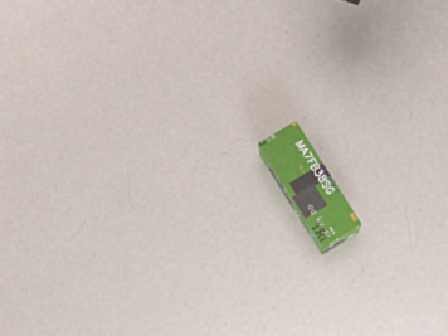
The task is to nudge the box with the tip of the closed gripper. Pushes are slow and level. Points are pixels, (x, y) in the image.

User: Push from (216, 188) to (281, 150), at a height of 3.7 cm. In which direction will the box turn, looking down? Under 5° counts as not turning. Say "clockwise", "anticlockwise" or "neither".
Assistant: clockwise
